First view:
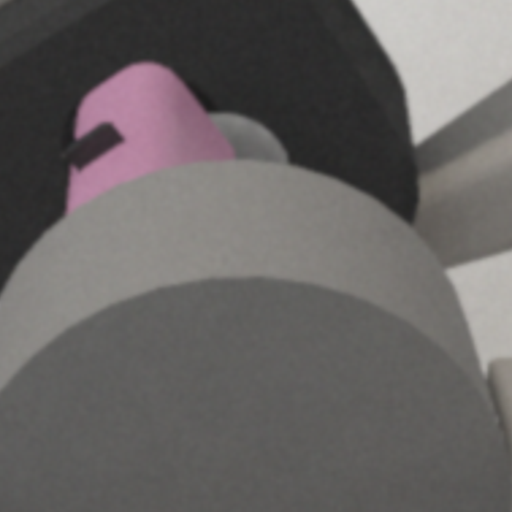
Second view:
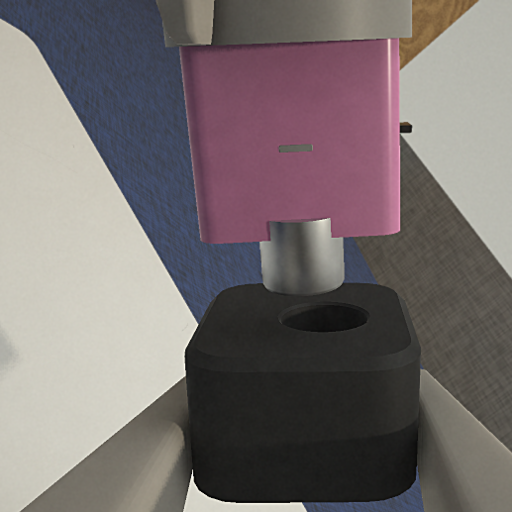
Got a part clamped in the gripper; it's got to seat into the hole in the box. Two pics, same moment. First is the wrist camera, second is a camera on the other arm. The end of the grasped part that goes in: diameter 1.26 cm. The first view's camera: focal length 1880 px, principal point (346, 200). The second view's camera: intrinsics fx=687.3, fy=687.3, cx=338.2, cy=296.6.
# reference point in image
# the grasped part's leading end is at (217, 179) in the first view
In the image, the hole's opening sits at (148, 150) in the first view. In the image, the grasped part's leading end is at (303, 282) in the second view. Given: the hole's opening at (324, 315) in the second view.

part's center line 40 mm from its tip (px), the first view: (232, 424)
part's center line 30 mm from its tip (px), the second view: (292, 80)
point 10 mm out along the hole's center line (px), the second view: (323, 257)
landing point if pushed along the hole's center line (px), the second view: (304, 327)
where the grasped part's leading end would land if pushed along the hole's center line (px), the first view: (220, 146)
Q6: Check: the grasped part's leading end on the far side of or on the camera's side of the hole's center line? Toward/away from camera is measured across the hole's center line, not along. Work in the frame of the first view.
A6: camera's side
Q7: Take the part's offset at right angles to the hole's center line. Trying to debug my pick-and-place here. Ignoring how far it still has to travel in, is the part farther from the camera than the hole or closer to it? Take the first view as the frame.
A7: Closer
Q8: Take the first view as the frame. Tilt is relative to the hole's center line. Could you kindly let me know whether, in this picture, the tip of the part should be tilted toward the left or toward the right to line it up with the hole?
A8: The tip should be tilted toward the right.
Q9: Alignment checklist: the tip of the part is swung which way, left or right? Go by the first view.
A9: left
